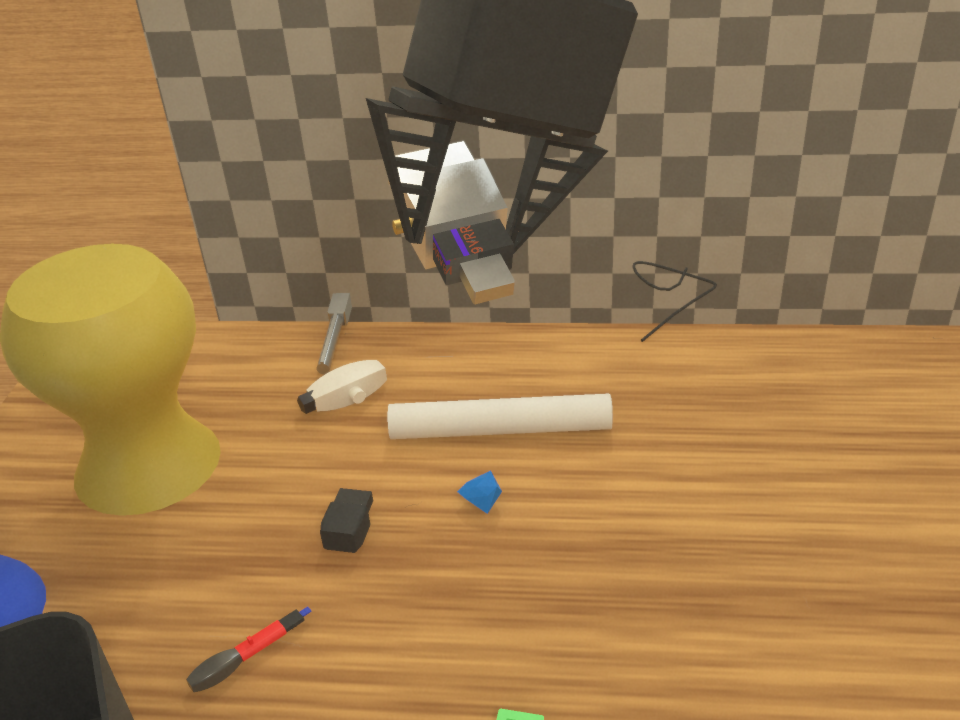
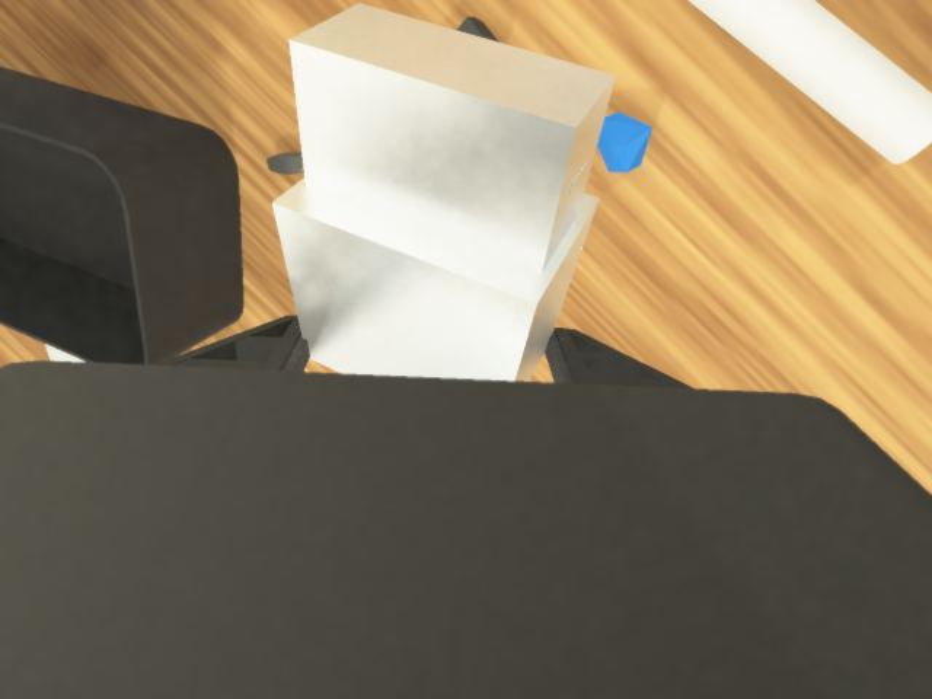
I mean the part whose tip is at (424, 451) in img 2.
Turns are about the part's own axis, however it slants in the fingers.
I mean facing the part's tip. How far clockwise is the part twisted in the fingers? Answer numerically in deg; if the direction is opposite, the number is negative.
-25
